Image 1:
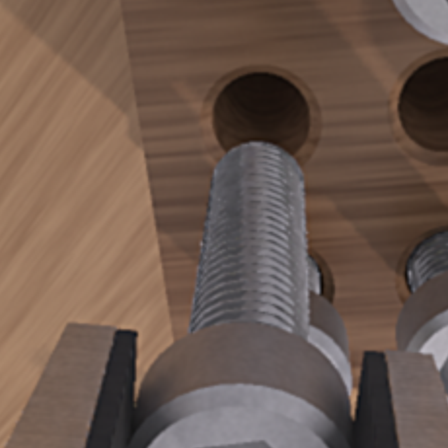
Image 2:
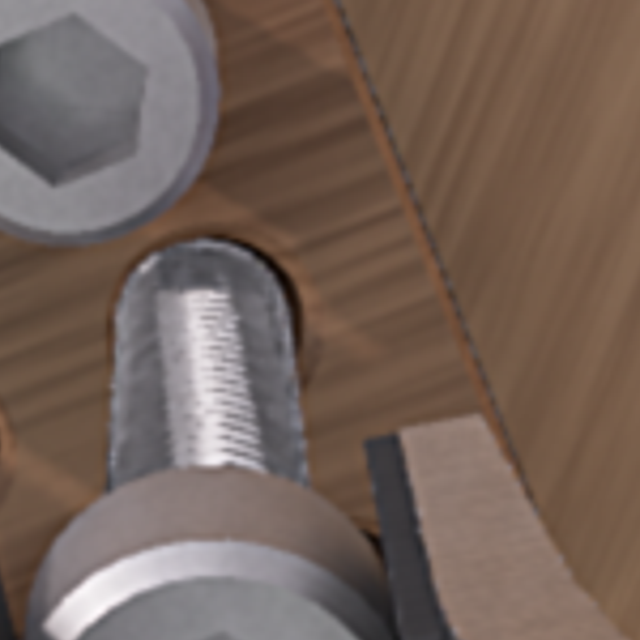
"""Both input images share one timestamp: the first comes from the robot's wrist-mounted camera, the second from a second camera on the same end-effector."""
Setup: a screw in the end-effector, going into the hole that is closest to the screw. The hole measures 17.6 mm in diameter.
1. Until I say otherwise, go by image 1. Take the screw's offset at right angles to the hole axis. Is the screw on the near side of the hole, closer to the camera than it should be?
No

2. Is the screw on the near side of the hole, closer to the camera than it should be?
No

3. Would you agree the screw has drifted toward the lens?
No
